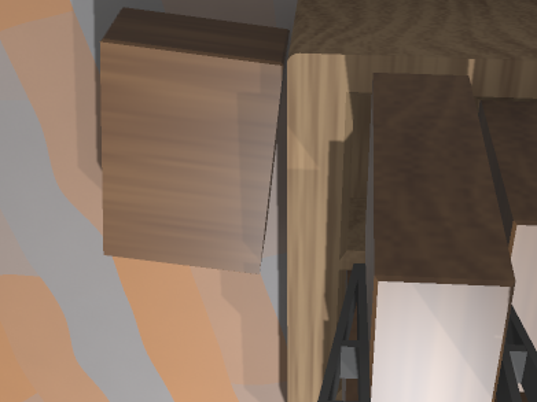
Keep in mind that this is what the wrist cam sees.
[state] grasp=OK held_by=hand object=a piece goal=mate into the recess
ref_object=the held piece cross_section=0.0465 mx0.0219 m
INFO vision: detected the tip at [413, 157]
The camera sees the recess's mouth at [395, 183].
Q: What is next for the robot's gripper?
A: Shift the piece 5.0 mm left and 7.6 mm farther from the camera. Then guide it straight in.
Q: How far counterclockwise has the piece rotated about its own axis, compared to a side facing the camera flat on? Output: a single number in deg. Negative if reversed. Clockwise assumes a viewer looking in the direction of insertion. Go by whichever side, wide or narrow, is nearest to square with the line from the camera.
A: -8
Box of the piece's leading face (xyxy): [367, 73, 465, 232]
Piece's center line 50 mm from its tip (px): [425, 298]
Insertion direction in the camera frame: [0.04, -0.52, 0.85]
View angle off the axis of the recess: 35°
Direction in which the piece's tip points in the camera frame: [0.06, -0.52, 0.85]
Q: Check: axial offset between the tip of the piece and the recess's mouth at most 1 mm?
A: Yes
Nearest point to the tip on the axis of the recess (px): [395, 184]
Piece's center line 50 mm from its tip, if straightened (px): [429, 298]
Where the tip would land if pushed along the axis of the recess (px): [413, 156]
